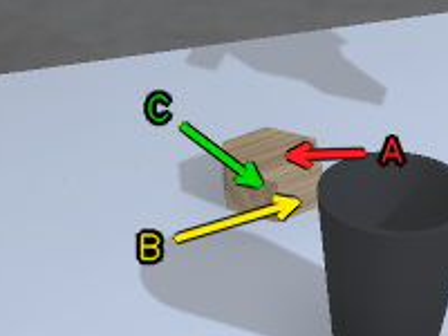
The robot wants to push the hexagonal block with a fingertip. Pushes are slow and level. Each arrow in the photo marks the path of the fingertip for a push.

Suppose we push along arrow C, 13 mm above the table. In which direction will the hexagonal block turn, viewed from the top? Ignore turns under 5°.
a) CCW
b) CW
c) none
a
